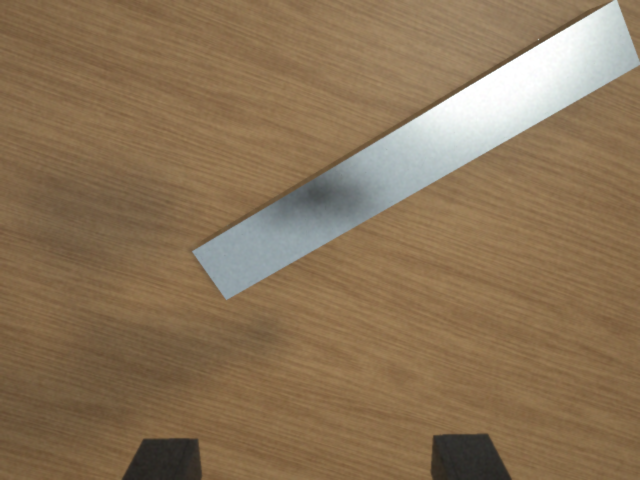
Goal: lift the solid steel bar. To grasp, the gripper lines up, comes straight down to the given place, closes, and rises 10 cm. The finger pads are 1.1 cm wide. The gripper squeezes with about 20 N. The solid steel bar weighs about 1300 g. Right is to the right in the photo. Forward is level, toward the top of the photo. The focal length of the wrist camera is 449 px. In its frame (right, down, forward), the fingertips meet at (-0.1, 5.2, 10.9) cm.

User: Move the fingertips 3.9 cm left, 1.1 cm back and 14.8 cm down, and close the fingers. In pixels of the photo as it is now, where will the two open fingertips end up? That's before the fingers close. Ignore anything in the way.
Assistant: (199, 278) and (298, 276)

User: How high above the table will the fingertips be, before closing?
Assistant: 1.3 cm

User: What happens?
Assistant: It slips out as the fingers close.

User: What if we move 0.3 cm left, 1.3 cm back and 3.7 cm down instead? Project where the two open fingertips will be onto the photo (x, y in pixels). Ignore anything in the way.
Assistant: (222, 404) and (391, 402)
